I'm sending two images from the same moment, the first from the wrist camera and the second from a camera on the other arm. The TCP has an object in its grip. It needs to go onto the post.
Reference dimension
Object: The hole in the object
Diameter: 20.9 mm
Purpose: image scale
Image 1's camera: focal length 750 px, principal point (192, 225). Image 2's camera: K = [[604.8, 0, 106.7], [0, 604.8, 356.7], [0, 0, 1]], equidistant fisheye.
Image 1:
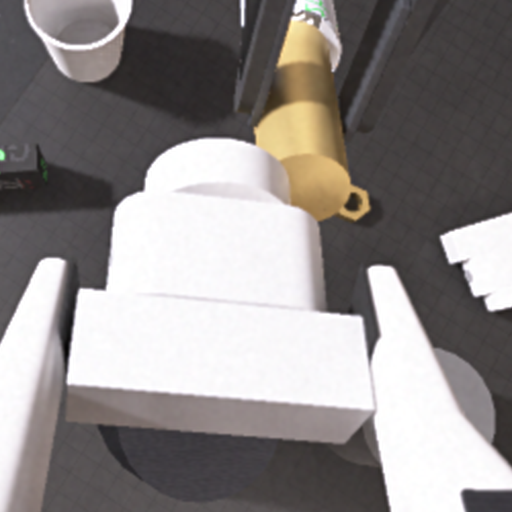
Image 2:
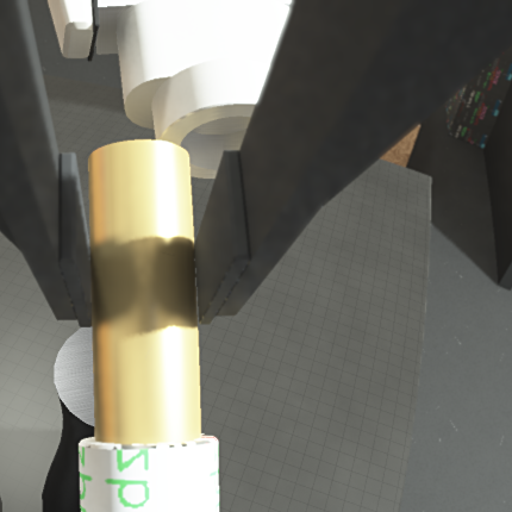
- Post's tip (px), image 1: (303, 190)
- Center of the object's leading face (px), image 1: (217, 186)
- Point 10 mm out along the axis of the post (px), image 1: (306, 222)
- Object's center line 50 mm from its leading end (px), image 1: (216, 412)
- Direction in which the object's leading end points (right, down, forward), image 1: [0.02, -0.81, 0.59]
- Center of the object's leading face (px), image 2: (230, 144)
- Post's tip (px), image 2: (138, 159)
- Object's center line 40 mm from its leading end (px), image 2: (201, 6)
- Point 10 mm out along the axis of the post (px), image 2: (136, 114)
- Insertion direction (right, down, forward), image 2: [0.03, 1.00, -0.04]
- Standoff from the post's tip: 3.1 mm
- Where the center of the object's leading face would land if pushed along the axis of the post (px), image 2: (231, 158)
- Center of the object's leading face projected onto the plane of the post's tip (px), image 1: (217, 177)
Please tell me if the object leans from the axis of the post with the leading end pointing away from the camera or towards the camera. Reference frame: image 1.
Towards
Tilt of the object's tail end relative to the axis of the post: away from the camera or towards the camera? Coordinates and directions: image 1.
Away
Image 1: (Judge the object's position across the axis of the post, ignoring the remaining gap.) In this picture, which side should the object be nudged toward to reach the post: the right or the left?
It should be nudged toward the right.
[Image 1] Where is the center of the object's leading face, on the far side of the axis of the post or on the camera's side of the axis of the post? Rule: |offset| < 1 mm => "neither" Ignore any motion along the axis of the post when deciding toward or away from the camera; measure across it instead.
Camera's side
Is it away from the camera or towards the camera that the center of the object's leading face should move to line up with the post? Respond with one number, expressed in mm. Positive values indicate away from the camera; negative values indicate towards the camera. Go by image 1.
4.6
